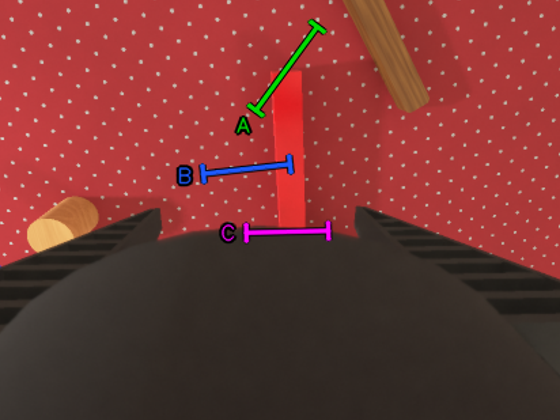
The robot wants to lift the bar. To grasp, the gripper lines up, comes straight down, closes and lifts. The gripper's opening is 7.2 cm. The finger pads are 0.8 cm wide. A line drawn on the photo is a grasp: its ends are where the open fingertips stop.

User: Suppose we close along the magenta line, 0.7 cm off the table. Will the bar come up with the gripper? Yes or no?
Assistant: Yes
